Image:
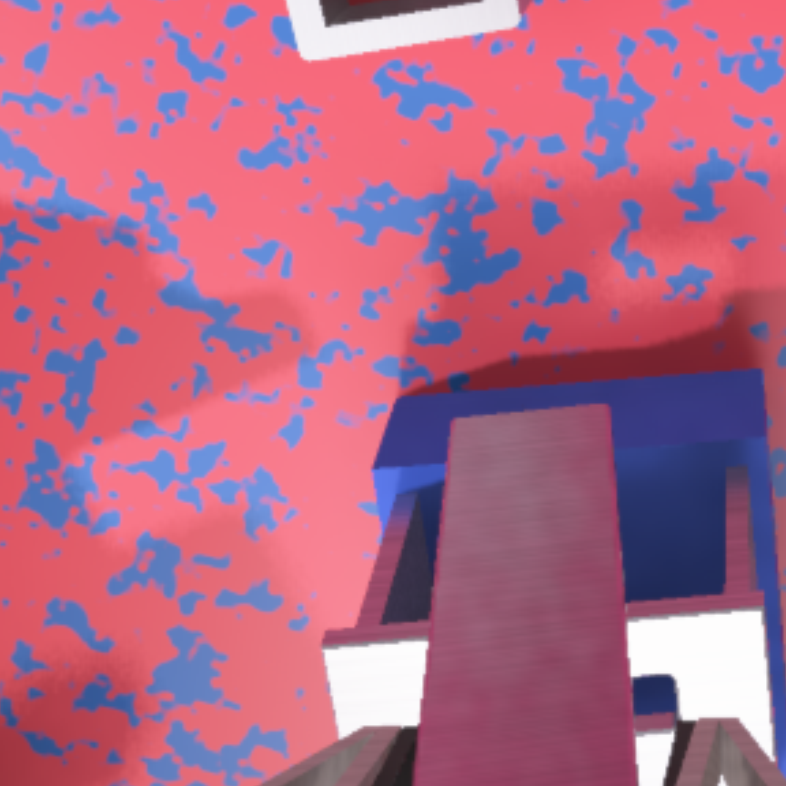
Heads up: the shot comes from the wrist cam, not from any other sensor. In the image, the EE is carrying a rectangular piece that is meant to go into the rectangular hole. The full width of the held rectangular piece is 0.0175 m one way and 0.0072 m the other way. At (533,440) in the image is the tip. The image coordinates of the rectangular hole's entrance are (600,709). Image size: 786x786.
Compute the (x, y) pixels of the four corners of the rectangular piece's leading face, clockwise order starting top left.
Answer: (450,418), (609,402), (614,460), (456,477)
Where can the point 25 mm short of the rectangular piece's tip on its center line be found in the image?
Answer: (532,545)
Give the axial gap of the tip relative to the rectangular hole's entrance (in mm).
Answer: 4.6
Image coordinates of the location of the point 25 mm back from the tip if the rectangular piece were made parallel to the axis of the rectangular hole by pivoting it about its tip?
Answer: (509,563)
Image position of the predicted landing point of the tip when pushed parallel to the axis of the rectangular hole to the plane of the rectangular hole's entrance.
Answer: (537,419)
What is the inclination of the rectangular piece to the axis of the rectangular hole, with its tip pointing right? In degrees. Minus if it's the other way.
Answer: -5
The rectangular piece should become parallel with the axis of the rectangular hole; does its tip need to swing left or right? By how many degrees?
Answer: 5 degrees right
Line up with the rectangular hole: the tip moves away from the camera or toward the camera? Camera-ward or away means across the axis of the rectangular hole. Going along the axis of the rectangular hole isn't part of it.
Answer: away
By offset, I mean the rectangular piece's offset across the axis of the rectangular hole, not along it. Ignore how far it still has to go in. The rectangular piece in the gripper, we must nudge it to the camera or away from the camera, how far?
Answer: Away from the camera, 39.3 mm.
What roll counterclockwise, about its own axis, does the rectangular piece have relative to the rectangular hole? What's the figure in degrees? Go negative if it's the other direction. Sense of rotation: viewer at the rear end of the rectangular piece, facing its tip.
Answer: -1
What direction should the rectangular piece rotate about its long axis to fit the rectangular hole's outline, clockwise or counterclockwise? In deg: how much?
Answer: 1 degree counterclockwise
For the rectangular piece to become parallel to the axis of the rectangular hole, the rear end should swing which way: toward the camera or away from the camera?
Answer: away
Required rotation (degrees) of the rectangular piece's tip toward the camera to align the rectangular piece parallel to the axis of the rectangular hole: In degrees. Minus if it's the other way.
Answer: 5
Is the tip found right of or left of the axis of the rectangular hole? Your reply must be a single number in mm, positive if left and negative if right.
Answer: 12.1
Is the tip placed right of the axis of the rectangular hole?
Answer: no
